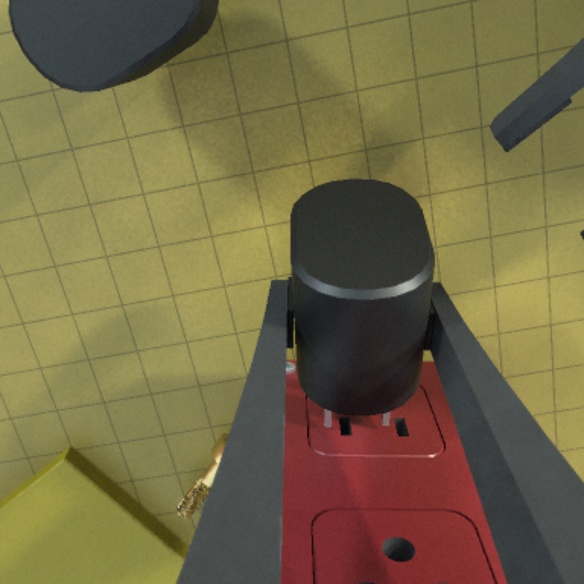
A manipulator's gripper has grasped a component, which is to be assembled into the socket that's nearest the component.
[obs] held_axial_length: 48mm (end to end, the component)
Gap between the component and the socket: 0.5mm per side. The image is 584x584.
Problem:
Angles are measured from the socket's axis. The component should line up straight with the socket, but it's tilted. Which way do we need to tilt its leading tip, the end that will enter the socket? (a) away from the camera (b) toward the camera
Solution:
b
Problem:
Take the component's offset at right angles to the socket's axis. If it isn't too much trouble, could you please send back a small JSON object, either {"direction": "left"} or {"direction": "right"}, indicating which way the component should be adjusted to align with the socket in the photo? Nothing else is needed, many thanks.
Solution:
{"direction": "right"}
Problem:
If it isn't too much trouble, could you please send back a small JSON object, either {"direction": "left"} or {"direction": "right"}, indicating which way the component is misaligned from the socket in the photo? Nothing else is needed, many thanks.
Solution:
{"direction": "left"}
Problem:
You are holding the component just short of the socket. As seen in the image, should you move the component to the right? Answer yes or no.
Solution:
Yes
